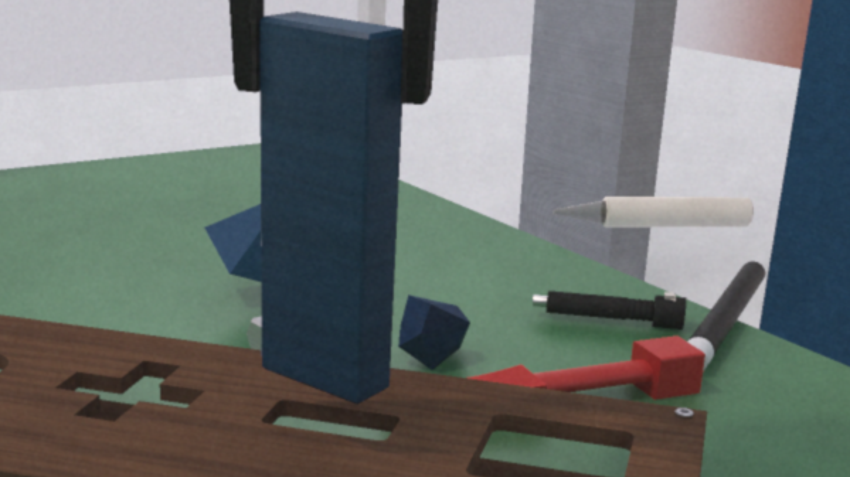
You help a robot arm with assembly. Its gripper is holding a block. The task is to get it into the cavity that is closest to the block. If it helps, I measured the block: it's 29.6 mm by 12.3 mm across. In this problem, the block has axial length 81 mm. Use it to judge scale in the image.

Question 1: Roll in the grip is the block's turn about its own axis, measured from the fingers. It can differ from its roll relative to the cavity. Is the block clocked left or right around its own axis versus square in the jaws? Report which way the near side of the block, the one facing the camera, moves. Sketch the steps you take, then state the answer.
Across its tip, its midline runs from x=280, y=362 to x=371, y=396
Square in the fingers, that would run from x=269, y=370 to x=381, y=388
So it's rolled about 21° left
Answer: Left
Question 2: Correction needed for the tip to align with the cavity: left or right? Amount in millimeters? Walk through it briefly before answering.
Tip at x=324, y=379, cavity at x=331, y=419
Gap along the axis ≈ 12.3 mm
Pushed straight in, it lands at x=324, y=426
Its miss has a component of 6.4 px left
Scale that way ≈ 4.18 px/mm
Offset = 6.4 / 4.18 = 1.5 mm
Answer: 1.5 mm right
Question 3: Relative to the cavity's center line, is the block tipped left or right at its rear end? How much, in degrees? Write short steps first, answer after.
Tip at x=324, y=379
50 mm back along its center line: x=328, y=169
If it were straight, that would be at x=325, y=167
The difference has a component of 3.6 px right
At about 4.64 px/mm, that's 3.6 / 4.64 = 0.8 mm
Its rear end leans asin(0.8 / 50) = 1° that way, so its tip points left
Answer: 1 deg right
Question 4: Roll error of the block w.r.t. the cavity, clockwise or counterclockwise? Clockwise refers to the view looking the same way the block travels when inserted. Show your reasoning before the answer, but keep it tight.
Across its tip, its midline runs from x=280, y=362 to x=371, y=396
Matched to the cavity, that would run from x=269, y=370 to x=381, y=388
So it's rolled about 21° clockwise
Answer: Clockwise
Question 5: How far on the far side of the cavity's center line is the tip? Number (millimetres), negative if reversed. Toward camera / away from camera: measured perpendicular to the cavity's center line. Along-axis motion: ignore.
-3.9
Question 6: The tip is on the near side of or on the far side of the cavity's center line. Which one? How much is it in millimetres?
3.9 mm to the near side
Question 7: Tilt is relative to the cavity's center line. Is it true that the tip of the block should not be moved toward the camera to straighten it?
No
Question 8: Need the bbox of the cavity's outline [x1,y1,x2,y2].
[258, 398, 402, 441]
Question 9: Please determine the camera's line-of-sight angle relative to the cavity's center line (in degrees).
65
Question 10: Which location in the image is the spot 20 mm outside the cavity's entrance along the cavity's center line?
x=331, y=342
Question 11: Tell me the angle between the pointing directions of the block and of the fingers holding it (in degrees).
2
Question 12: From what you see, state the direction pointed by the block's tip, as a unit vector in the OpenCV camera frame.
[-0.04, 0.90, 0.44]
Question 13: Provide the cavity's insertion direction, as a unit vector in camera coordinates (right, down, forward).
[-0.02, 0.91, 0.40]
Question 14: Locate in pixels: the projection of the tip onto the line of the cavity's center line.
x=331, y=372
